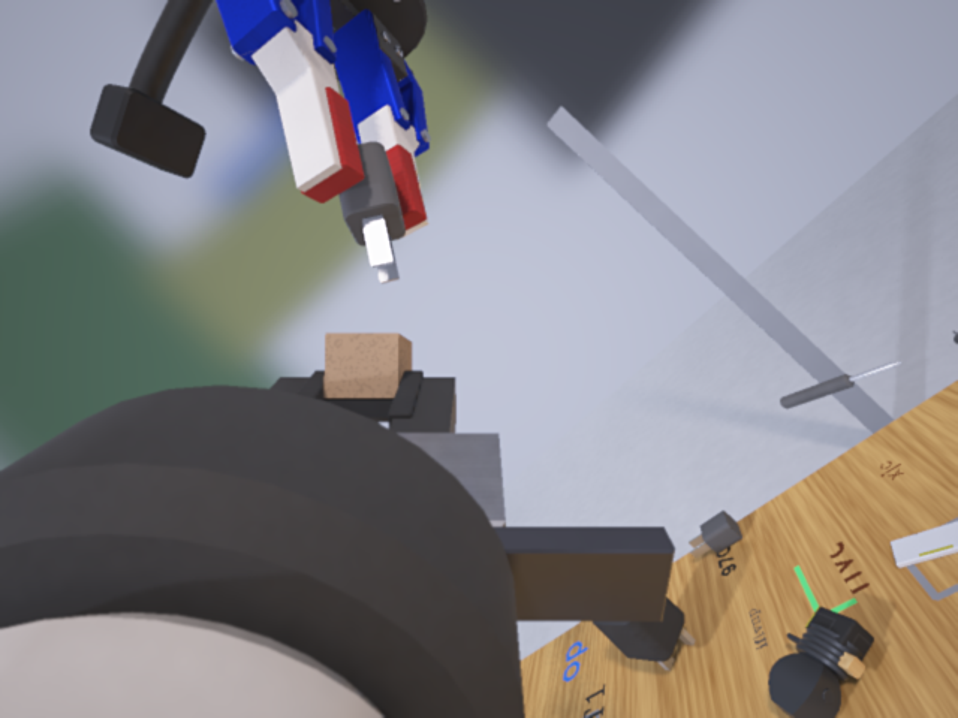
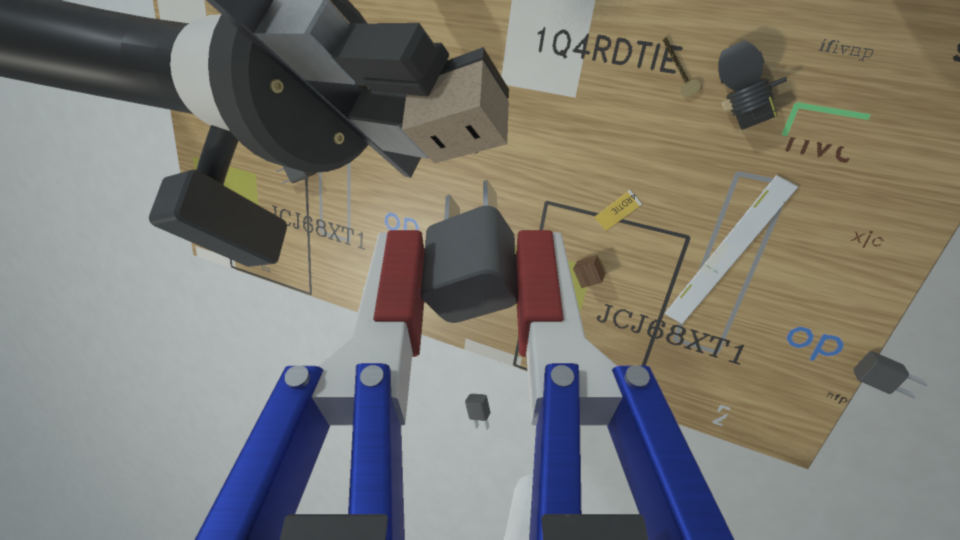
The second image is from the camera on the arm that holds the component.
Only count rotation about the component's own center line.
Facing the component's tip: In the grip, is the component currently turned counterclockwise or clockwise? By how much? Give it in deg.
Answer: 27° clockwise

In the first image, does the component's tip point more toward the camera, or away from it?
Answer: toward

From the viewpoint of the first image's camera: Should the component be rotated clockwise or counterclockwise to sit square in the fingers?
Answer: counterclockwise
